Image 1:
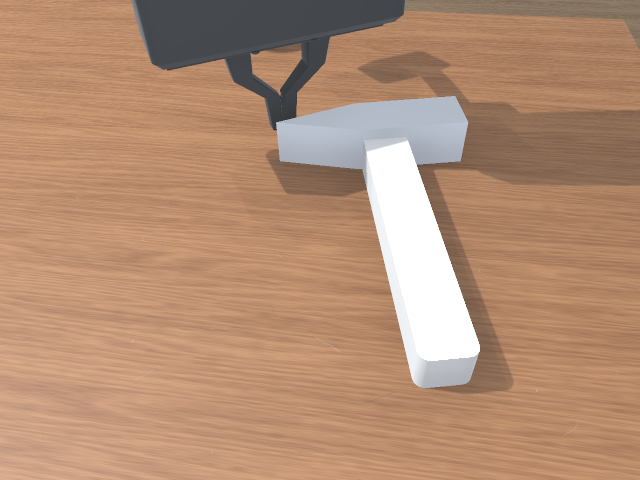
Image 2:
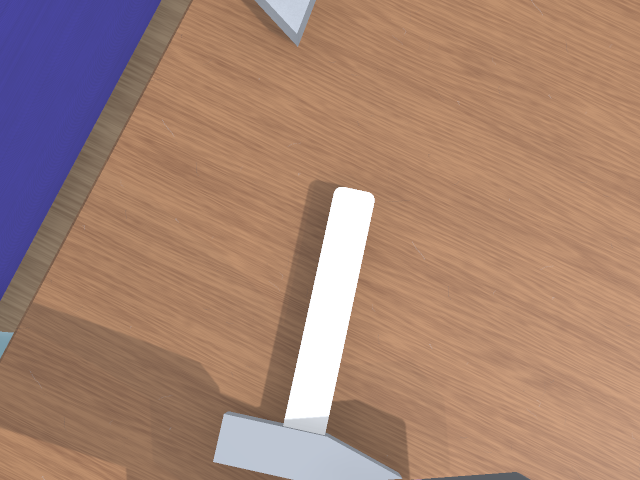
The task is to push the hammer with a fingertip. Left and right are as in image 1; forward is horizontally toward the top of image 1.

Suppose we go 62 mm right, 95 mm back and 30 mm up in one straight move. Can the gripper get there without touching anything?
No
